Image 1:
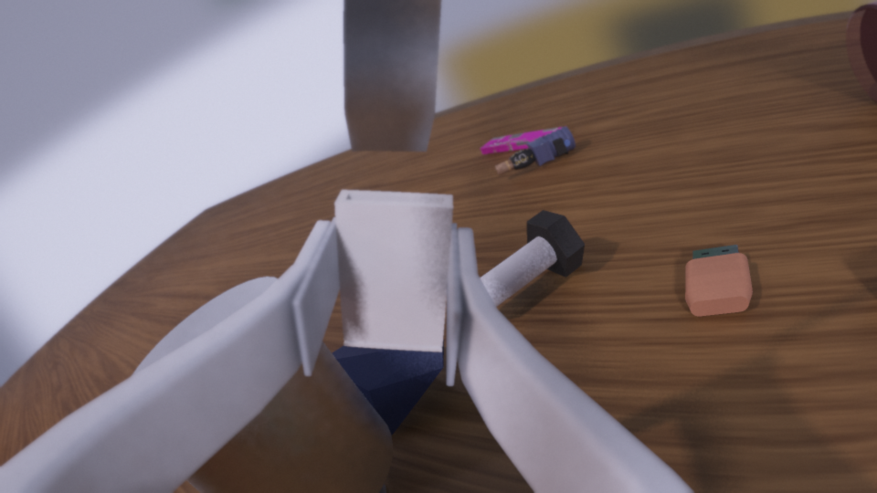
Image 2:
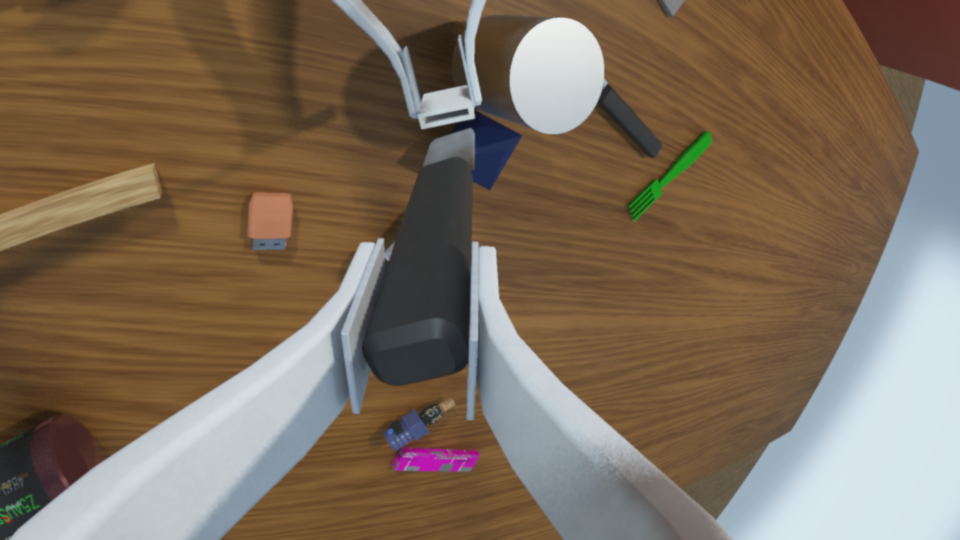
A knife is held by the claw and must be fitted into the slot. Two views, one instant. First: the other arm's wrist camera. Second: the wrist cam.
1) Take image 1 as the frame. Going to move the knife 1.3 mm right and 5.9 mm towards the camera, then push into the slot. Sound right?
Not yet. Swing the knife's tail end 5.2° away from the camera, pivoting on its tip. Twist it 6.0° clockwise, as seen from its tail end. Then make that move, and slide it straight in.
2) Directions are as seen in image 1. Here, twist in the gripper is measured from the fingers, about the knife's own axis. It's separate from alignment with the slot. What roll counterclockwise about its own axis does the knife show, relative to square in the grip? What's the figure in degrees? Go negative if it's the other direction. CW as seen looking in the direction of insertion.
+19.5
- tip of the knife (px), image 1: (389, 150)
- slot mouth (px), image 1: (395, 198)
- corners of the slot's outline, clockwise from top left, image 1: (348, 193), (443, 197), (443, 204), (345, 199)
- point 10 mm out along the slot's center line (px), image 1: (395, 147)
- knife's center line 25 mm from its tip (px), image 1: (391, 22)
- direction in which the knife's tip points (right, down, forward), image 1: [-0.05, 0.83, 0.56]
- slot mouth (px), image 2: (446, 116)
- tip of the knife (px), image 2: (453, 134)
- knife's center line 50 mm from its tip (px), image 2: (446, 172)
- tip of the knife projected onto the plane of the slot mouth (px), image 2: (453, 128)
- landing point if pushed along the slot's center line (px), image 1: (388, 187)
